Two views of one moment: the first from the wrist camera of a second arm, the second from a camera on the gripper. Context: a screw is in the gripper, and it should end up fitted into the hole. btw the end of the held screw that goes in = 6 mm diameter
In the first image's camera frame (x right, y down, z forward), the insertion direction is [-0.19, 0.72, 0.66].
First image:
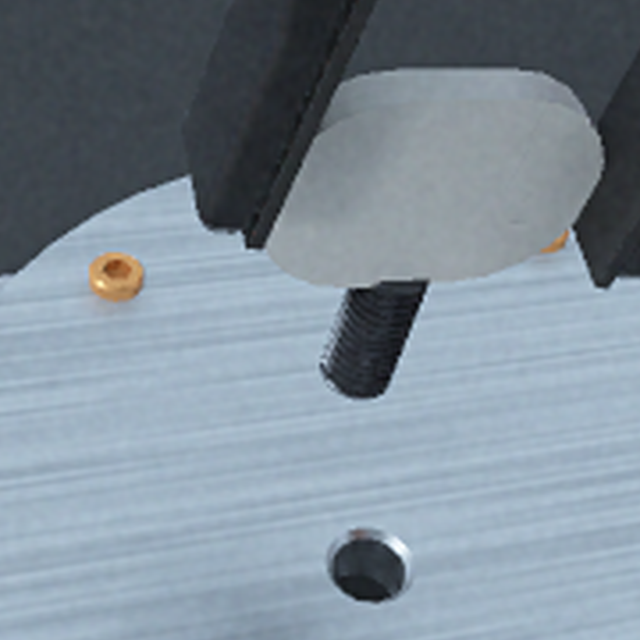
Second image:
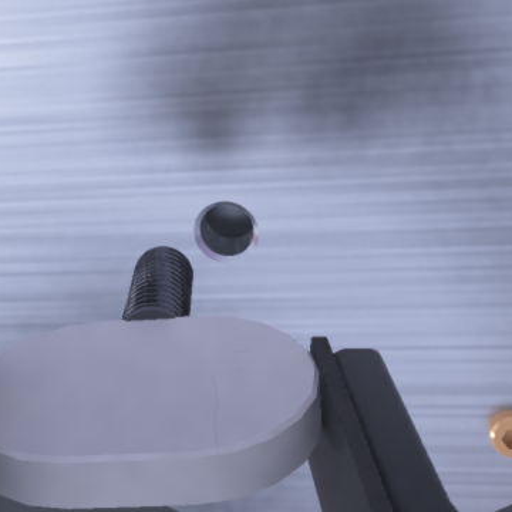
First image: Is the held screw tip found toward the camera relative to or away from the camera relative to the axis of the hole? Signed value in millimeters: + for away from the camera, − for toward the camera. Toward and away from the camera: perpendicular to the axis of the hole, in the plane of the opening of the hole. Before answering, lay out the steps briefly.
The first image: tip at [354, 373], hole at [370, 565]
The second image: tip at [164, 273], hole at [226, 232]
Let g be the gap along the axis, d the offset away from the first image's camera, and s the offset to the right in the first image
s ≈ -5.6 mm
In the first image it looks 14.0 mm out along the axis: 0.6 g + 0.8 d + 0.02 s = 14.0
In the second image it looks 5.3 mm out along the axis: 0.4 g - 0.9 d + 0.19 s = 5.3
Solving: g = 20.7 mm, d = 2.1 mm
Answer: +2.1
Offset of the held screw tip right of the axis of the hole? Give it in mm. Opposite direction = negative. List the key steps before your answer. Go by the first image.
Tip at [354, 373], hole at [370, 565]
Gap along the axis ≈ 20.8 mm
Pushed straight in, it lands at [314, 529]
Its miss has a component of 63.7 px left
Scale that way ≈ 11.46 px/mm
Offset = 63.7 / 11.46 = 5.6 mm
Answer: -5.6
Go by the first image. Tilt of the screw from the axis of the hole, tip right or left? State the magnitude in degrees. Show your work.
Tip at [354, 373]
30 mm back along its center line: [460, 92]
If it were straight, that would be at [427, 92]
The difference has a component of 32.1 px right
At about 14.31 px/mm, that's 32.1 / 14.31 = 2.2 mm
Its tail end leans asin(2.2 / 30) = 4° that way, so its tip points left
Answer: Left, 4 degrees
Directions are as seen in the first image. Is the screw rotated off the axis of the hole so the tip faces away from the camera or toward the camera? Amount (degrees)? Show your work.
If it were straight, the screw would be seen about 42° from end-on
It's seen about 44° from end-on
Its tail end leans 44 - 42 = 2° away from the camera, so its tip points toward the camera
Answer: Toward, 2 degrees
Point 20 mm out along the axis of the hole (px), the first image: [414, 417]
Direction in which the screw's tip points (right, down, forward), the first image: [-0.26, 0.72, 0.64]
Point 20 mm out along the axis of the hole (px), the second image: [207, 312]
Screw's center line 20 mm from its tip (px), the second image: [144, 387]
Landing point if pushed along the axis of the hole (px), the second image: [191, 197]
